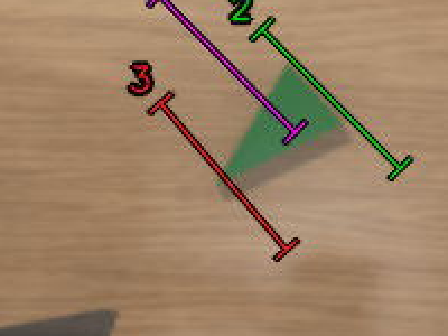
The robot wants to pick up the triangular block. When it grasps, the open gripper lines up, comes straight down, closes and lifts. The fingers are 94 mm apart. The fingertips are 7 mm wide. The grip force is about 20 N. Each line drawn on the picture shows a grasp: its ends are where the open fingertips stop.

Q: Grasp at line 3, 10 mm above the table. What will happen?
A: It's held firmly, and lifts cleanly.
